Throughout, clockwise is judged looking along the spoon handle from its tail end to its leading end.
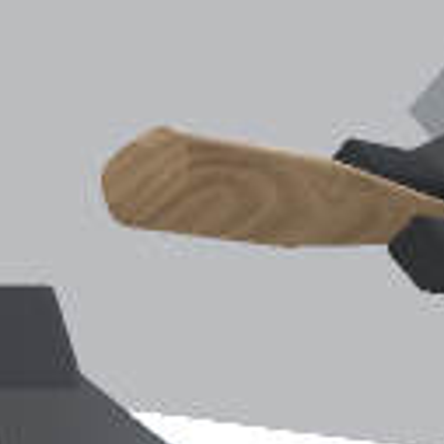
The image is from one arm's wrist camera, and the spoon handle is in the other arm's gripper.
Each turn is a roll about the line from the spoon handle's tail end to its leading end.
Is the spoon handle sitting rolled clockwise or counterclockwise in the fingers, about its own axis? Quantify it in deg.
13° counterclockwise
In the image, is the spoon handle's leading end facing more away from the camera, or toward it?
toward
